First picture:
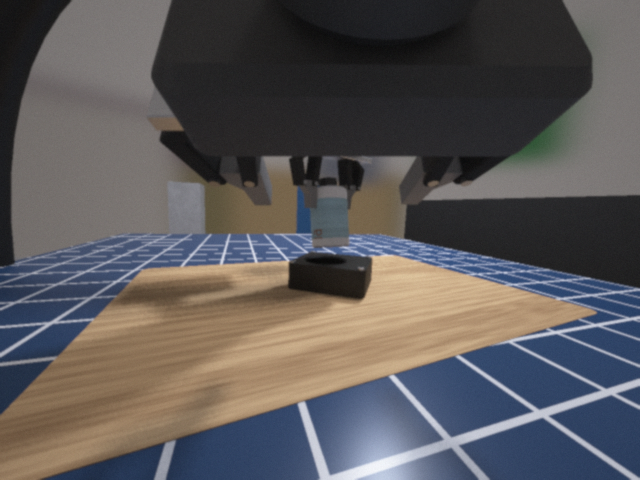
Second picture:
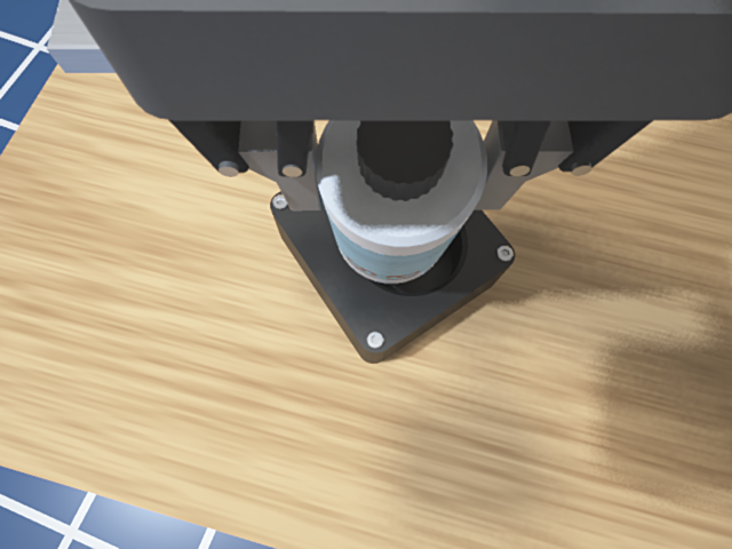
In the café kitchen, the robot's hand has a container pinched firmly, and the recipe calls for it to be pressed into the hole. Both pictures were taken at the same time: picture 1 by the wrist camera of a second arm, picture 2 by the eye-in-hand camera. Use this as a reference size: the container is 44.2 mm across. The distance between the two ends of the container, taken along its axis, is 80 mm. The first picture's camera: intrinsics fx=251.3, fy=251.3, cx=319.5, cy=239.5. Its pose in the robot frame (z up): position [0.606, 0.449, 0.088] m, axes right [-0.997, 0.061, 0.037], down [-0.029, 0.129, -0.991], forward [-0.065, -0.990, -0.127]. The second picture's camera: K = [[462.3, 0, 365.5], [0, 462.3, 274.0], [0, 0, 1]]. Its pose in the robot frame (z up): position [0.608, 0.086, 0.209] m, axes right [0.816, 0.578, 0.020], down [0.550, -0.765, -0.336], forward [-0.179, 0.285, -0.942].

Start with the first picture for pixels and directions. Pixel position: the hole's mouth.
(325, 259)
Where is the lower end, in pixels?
(330, 247)
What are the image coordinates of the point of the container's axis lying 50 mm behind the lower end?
(328, 205)
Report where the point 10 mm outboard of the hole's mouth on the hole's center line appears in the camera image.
(325, 251)
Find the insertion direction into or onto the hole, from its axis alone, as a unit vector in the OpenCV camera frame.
[-0.04, 0.99, 0.13]
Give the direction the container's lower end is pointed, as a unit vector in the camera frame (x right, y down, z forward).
[0.05, 1.00, -0.04]
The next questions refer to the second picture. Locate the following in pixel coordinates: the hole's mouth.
(409, 240)
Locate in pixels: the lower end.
(391, 229)
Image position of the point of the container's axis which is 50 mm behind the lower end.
(397, 184)
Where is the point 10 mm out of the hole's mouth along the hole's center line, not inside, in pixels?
(412, 230)
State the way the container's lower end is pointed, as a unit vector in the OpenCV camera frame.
[0.01, 0.16, 0.99]
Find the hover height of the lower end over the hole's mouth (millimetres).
13.8 mm
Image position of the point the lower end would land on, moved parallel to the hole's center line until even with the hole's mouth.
(388, 243)
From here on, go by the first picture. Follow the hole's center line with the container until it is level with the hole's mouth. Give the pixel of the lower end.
(330, 258)
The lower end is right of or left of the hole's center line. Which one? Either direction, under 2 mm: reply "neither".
right
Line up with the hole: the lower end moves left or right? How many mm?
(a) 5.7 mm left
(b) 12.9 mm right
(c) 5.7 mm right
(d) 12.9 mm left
a
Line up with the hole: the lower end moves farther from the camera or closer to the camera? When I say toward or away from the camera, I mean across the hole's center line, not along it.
closer
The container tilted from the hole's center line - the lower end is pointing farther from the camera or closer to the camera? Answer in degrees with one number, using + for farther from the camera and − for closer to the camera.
-9
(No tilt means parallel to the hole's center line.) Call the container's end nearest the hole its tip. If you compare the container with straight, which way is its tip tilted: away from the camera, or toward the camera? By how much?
Toward the camera, 9 degrees
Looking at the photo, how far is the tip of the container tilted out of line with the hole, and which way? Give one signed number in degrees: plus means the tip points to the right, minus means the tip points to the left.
5°
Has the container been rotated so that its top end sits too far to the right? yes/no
no
